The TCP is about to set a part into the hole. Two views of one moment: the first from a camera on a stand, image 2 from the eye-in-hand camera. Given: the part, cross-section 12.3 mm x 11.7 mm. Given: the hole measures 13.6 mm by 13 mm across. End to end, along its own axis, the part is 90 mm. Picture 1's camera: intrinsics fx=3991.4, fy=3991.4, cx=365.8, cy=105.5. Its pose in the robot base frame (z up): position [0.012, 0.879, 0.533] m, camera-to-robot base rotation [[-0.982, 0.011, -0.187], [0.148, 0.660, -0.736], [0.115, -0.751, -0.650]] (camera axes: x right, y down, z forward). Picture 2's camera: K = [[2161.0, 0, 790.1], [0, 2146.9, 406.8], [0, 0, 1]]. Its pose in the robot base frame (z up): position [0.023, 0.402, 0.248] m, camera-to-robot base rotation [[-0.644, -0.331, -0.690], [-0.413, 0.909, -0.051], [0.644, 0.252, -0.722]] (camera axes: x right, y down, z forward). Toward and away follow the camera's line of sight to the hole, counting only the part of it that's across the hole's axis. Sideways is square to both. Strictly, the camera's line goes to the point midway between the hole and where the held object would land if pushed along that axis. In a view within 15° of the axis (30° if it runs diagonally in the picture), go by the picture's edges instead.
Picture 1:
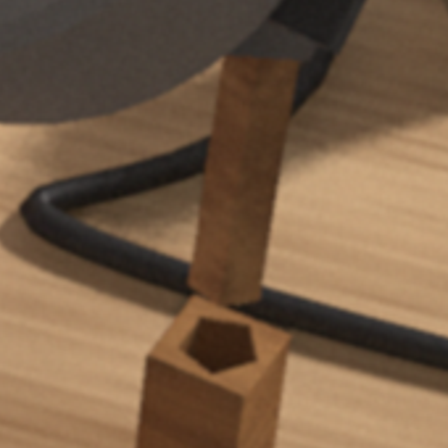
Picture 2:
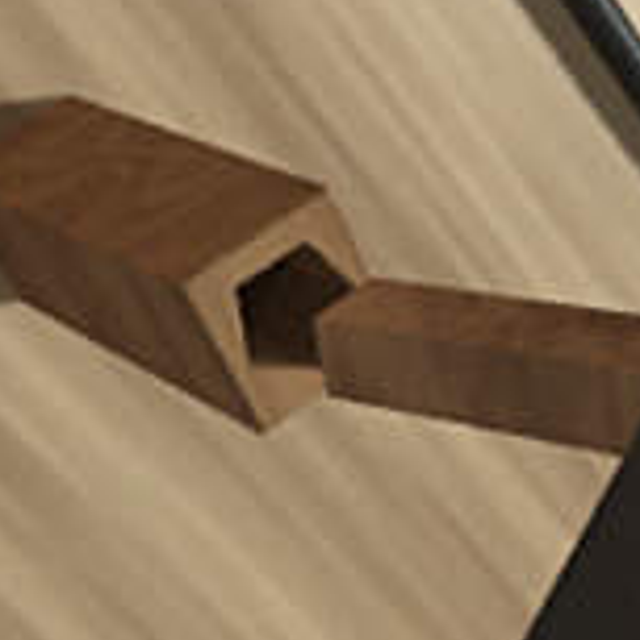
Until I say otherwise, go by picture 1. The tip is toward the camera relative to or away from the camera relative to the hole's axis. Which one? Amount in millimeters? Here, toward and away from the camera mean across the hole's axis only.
0.0 mm

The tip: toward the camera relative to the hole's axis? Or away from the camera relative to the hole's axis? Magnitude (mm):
0.0 mm

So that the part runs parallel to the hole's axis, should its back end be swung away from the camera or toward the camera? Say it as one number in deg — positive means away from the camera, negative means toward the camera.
-9

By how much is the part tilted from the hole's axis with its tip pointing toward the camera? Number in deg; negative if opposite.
9

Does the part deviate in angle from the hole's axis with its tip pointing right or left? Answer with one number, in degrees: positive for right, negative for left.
-1

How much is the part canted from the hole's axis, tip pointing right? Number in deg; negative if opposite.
-1
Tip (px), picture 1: (225,287)
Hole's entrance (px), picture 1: (218,344)
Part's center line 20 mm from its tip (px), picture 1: (241,188)
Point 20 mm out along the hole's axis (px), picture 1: (229,259)
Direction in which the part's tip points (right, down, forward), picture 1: [-0.15, 0.84, 0.52]
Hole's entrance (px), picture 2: (296,312)
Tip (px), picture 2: (363,344)
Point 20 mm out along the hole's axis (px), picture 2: (399,360)
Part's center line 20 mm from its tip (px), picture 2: (500,367)
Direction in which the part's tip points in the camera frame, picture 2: [-0.74, -0.13, 0.66]
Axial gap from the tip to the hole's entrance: 13.4 mm
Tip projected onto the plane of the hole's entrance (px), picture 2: (295,312)
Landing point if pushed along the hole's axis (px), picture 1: (218,344)

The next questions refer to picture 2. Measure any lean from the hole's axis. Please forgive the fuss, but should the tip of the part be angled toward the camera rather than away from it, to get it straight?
No

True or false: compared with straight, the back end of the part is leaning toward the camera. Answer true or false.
false

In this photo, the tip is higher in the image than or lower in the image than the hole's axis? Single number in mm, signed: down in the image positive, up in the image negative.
0.0

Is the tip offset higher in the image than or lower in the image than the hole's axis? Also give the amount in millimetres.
0.0 mm
